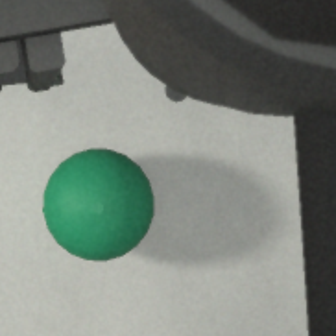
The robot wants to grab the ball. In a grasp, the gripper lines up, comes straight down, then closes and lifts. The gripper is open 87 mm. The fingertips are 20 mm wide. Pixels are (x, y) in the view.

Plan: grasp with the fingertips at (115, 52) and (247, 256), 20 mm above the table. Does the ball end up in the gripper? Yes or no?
No
